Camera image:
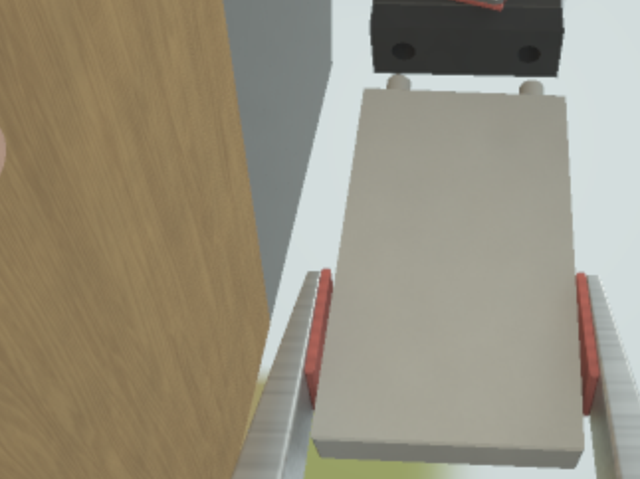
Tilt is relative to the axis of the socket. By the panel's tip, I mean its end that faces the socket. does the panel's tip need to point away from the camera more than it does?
yes

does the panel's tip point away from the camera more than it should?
no

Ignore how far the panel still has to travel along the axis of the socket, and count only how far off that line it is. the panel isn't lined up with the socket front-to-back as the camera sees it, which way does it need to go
back, away from the camera

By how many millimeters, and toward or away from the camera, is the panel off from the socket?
2 mm toward the camera.

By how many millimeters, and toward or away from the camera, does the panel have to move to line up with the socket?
2 mm away from the camera.
